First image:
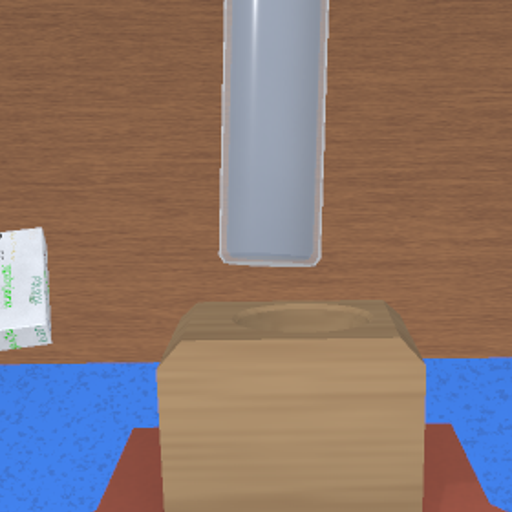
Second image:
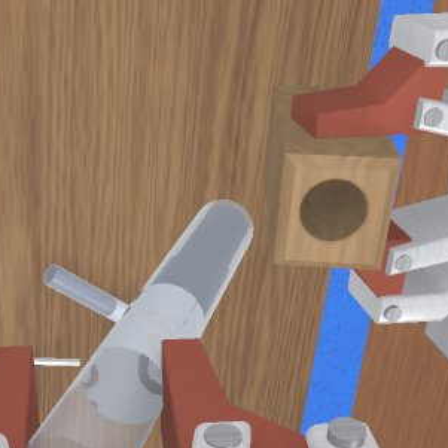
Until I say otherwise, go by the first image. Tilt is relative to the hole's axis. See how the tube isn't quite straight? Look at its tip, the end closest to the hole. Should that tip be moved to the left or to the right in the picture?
Right

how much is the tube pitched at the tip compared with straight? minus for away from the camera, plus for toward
+12°

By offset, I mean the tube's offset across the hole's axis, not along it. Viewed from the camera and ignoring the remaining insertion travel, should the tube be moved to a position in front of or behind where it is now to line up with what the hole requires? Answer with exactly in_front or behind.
in_front

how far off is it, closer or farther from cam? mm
farther, 24.3 mm

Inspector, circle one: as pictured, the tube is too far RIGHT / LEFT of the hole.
Left

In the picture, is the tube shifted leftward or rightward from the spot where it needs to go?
It's shifted leftward.
